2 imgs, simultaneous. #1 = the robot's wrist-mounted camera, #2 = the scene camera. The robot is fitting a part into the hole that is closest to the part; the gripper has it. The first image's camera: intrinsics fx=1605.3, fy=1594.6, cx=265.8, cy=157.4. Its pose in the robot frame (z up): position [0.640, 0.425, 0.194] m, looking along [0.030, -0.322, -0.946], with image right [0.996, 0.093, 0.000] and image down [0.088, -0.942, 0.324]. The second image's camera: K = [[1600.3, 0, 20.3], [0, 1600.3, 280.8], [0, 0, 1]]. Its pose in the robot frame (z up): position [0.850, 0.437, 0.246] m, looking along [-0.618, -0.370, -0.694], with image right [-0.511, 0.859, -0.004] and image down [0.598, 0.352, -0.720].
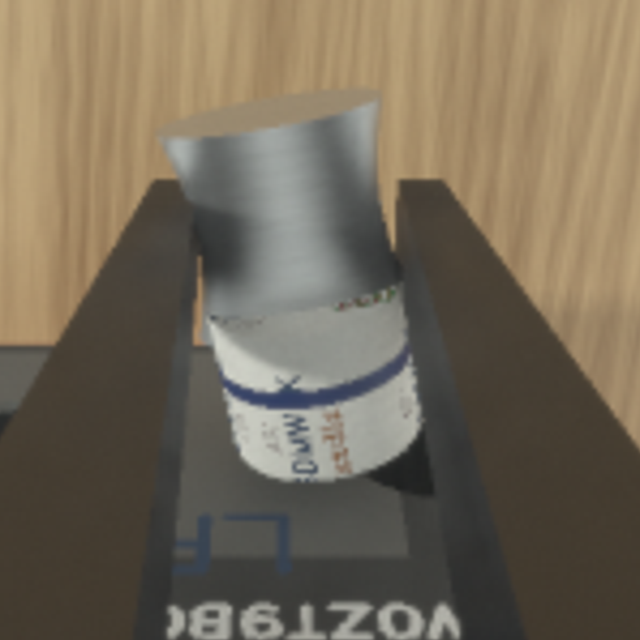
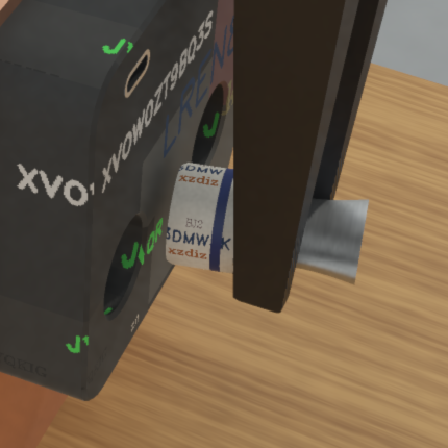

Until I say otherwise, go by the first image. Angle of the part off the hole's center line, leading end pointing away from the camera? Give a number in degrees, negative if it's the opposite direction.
2

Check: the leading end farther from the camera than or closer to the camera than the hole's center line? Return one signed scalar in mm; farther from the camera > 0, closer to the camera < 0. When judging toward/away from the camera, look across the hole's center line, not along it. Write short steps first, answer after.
The first image: leading end at (330, 431), hole at (444, 446)
The second image: leading end at (175, 212), hole at (126, 266)
Let g be the gap along the axis, d the offset away from the first image's camera, and s the offset to the right in the first image
s ≈ -11.1 mm
In the first image it looks 0.8 mm out along the axis: 0.88 g + 0.48 d + 0.02 s = 0.8
In the second image it looks -11.7 mm across the axis (down is positive): 0.76 d + 0.65 s = -11.7
Solving: g = 4.4 mm, d = -5.9 mm
Answer: -5.9

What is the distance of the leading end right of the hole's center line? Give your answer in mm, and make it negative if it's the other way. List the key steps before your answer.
Leading end at (330, 431), hole at (444, 446)
Gap along the axis ≈ 4.4 mm
Pushed straight in, it lands at (329, 471)
Its miss has a component of 114.0 px left
Scale that way ≈ 10.24 px/mm
Offset = 114.0 / 10.24 = 11.1 mm
Answer: -11.1

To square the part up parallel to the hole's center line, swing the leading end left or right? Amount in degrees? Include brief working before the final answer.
Leading end at (330, 431)
30 mm back along its center line: (274, 142)
If it were straight, that would be at (334, 134)
The difference has a component of 59.6 px left
At about 11.17 px/mm, that's 59.6 / 11.17 = 5.3 mm
Its rear end leans asin(5.3 / 30) = 10° that way, so its leading end points right
Answer: left, 10 degrees
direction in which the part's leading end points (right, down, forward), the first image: [0.18, 0.92, 0.34]
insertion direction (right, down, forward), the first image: [0.00, 0.95, 0.32]
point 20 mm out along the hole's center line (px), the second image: (233, 300)
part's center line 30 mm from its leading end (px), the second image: (345, 238)
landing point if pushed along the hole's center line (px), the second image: (152, 205)

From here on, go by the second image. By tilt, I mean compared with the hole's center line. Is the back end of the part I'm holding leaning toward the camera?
No.

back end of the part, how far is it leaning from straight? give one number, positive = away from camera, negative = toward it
+7°
